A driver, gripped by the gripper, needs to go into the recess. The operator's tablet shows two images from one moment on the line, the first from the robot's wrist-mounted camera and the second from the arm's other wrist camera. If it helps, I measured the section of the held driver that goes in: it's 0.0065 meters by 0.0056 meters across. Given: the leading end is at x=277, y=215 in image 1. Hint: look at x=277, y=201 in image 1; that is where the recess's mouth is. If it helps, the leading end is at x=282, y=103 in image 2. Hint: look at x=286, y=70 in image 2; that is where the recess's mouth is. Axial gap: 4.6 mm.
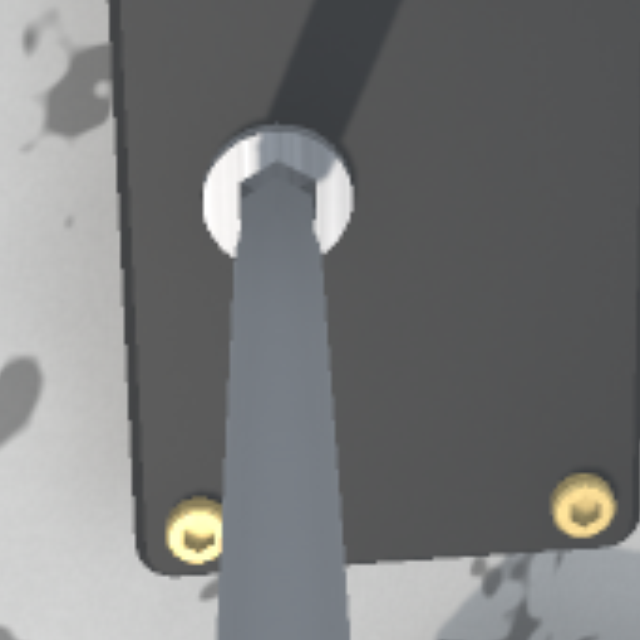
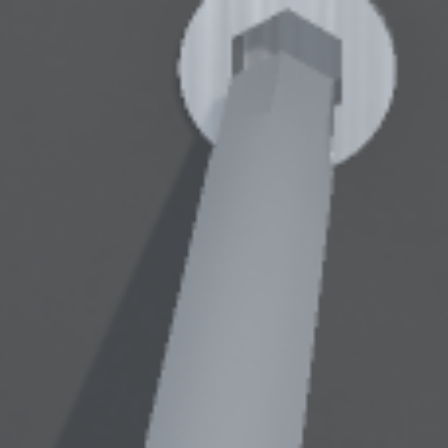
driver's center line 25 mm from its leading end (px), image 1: x=279, y=327
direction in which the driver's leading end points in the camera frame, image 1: [-0.11, -0.13, 0.98]
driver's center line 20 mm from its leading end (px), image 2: x=257, y=248
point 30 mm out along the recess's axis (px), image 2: x=244, y=201
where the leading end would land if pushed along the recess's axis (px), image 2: x=287, y=86
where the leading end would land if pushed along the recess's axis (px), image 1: x=276, y=190
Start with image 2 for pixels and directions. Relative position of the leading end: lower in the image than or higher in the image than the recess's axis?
lower
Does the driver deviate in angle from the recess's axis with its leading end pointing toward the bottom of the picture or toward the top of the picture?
up
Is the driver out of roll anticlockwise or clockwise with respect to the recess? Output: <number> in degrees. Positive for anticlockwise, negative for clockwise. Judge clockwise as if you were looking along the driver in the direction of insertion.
0
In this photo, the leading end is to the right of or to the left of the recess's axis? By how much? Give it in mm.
right, 0.1 mm
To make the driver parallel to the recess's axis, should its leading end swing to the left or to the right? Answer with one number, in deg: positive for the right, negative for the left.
0
